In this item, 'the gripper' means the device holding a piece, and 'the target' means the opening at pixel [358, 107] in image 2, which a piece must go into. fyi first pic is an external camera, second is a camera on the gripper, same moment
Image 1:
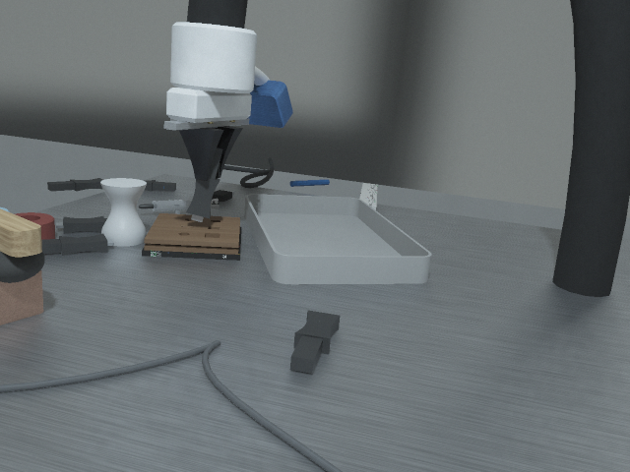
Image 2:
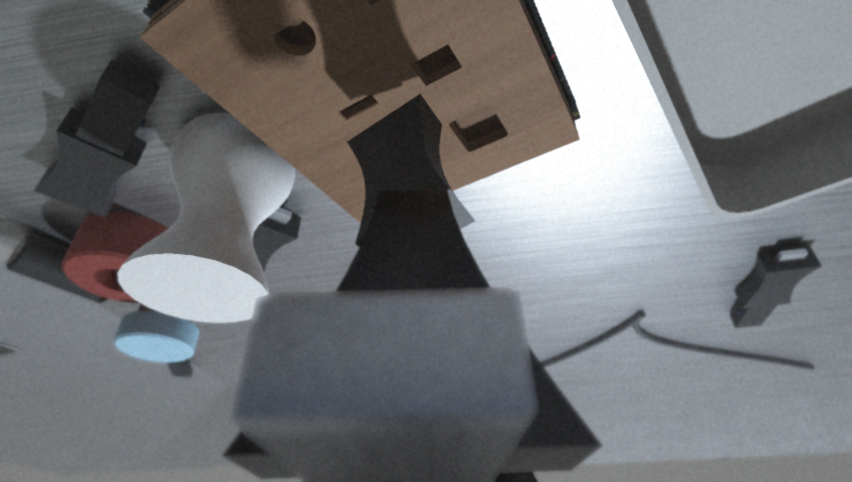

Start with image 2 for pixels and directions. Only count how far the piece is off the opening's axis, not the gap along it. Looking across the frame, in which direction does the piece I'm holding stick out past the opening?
To the right.
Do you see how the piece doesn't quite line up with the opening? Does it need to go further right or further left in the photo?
It needs to go further left.
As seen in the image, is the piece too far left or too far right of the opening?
Too far right
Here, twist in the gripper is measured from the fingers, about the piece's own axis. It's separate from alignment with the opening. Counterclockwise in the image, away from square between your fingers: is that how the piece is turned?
Yes
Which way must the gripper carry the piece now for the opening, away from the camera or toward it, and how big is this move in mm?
Away from the camera, 2.8 mm.
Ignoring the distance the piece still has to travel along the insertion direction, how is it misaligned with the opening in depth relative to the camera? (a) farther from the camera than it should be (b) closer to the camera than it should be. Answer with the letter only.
b
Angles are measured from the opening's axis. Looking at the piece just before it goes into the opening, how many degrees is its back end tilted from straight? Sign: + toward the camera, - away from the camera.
+10°
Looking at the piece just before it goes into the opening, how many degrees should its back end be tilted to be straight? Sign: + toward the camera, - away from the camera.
-10°
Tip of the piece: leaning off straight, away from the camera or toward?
Away
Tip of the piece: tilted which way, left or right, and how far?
7° to the left
